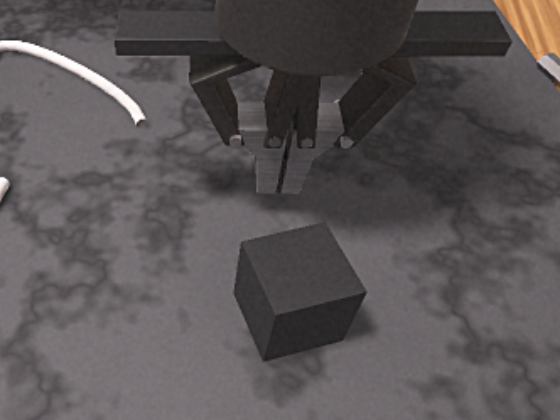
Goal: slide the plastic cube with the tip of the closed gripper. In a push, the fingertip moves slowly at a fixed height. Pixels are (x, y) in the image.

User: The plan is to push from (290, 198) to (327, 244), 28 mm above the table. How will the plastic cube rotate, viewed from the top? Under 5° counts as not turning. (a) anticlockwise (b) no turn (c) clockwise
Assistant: c

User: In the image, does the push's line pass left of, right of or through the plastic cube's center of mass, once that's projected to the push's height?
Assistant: Right of it

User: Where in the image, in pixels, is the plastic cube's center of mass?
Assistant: (293, 292)

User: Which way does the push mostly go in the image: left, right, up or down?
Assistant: down
